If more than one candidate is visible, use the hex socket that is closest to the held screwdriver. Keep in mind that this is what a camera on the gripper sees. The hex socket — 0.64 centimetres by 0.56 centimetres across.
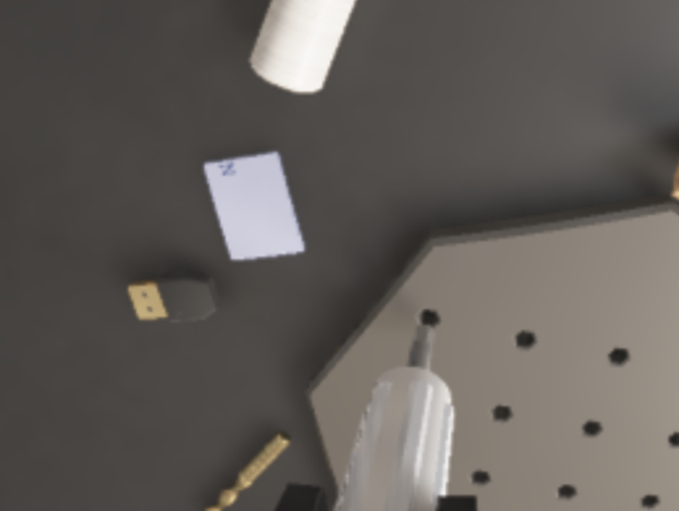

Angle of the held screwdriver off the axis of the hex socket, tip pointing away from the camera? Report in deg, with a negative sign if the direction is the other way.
0
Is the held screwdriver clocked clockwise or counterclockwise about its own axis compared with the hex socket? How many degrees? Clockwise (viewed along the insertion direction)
Unclear from this view: somewhere between 3° clockwise and 33° counterclockwise. A closer look or another angle would help.
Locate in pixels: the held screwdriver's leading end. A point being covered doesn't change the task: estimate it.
(424, 332)
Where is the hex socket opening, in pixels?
(428, 318)
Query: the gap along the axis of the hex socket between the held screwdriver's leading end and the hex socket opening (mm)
5 mm
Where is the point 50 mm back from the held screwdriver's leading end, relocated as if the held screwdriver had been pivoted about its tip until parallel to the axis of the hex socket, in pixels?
(404, 430)
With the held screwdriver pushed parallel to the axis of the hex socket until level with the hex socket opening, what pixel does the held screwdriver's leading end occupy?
(426, 323)
